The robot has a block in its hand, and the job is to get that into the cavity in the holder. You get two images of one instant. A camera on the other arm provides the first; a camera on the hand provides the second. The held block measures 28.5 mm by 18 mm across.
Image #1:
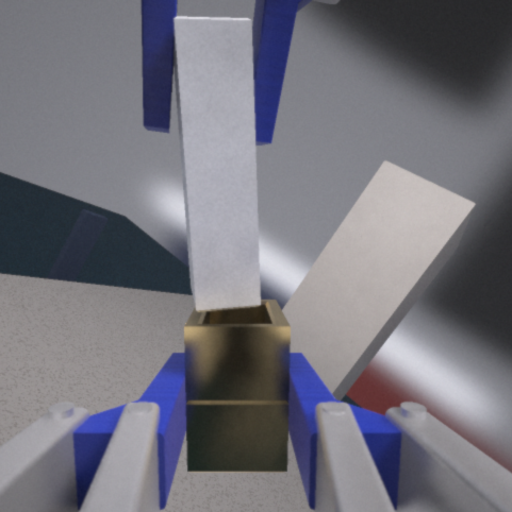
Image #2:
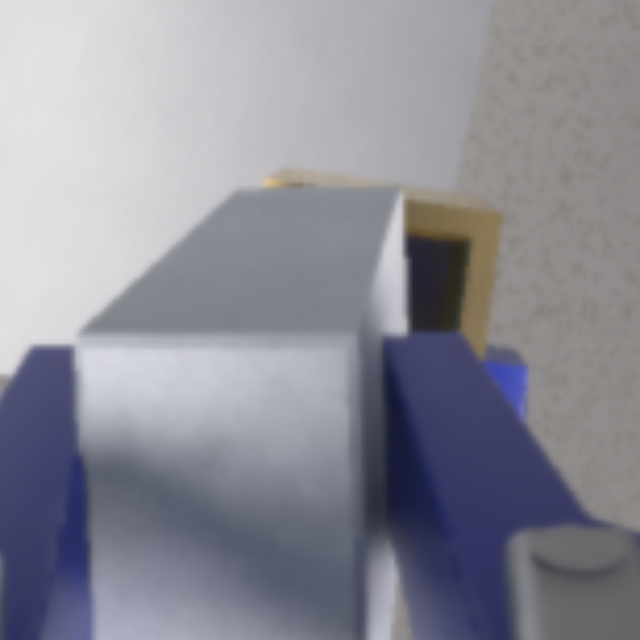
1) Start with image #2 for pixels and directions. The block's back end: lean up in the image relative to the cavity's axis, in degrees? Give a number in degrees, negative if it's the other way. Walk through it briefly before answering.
Leading end at (324, 315)
50 mm back along its center line: (264, 457)
If it were straight, that would be at (302, 401)
The difference has a component of 58.2 px down in the image
At about 13.22 px/mm, that's 58.2 / 13.22 = 4.4 mm
Its back end leans asin(4.4 / 50) = 5° that way, so its leading end points up in the image
Answer: -5
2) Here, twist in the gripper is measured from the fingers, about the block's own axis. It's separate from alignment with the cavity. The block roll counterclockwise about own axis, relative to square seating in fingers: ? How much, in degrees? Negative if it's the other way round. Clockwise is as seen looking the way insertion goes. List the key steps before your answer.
Across its leading end, its midline runs from (249, 315) to (399, 315)
Square in the fingers, that would run from (249, 315) to (399, 315)
So it's rolled about 0°
Answer: 0
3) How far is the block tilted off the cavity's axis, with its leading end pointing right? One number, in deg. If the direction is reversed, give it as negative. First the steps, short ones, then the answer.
Leading end at (324, 315)
50 mm back along its center line: (264, 457)
If it were straight, that would be at (302, 401)
The difference has a component of 38.2 px left
At about 13.03 px/mm, that's 38.2 / 13.03 = 2.9 mm
Its back end leans asin(2.9 / 50) = 3° that way, so its leading end points right
Answer: 3
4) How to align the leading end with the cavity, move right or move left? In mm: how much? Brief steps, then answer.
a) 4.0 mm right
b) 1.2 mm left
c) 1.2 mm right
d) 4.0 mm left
Leading end at (324, 315), cavity at (360, 361)
Gap along the axis ≈ 3.5 mm
Pushed straight in, it lands at (325, 311)
Its miss has a component of 35.4 px left
Scale that way ≈ 8.93 px/mm
Offset = 35.4 / 8.93 = 4.0 mm
Answer: a
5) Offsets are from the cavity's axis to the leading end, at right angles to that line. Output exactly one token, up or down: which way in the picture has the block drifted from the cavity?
up
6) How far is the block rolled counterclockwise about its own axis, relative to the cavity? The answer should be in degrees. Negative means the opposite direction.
10
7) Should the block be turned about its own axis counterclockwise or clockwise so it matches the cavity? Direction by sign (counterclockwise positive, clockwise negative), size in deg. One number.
-10
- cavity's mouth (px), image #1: (237, 310)
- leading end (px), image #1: (222, 296)
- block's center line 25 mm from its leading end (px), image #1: (217, 215)
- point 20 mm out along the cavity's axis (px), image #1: (237, 244)
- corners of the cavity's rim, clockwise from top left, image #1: (209, 301), (265, 301), (273, 322), (201, 322)
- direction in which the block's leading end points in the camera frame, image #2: [0.16, -0.03, 0.99]
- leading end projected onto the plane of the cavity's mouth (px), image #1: (222, 307)
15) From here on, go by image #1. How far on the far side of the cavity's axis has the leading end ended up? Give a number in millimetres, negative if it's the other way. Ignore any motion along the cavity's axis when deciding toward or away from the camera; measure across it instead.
5.0
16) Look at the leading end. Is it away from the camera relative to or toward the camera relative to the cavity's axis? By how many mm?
5.0 mm away
